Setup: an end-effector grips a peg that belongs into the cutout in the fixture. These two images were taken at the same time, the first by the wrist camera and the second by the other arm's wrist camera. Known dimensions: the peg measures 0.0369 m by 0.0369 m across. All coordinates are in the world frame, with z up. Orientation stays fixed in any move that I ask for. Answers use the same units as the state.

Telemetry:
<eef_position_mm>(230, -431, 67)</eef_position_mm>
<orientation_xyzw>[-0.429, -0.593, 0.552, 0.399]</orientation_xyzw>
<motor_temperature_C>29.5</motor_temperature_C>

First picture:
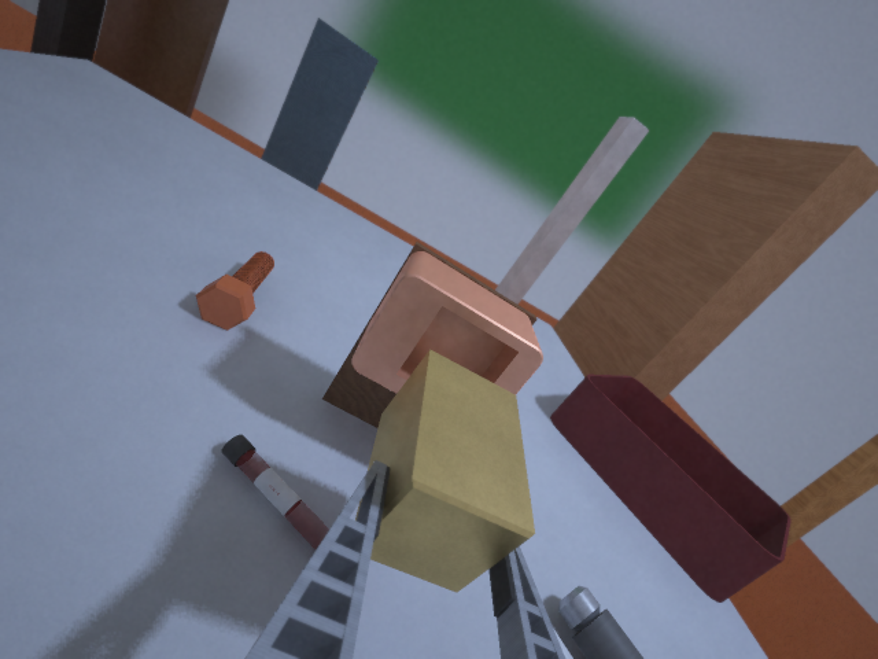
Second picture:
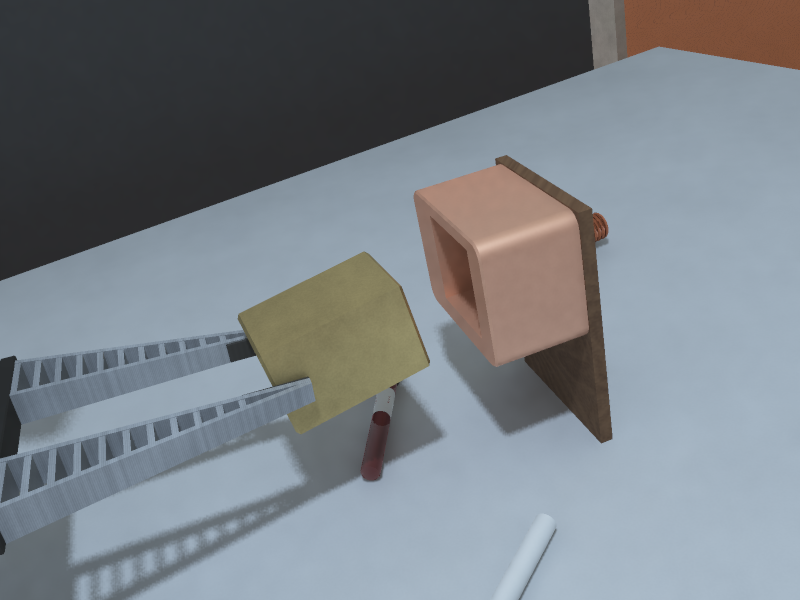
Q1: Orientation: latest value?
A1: [-0.429, -0.593, 0.552, 0.399]
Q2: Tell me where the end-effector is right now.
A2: (230, -431, 67)
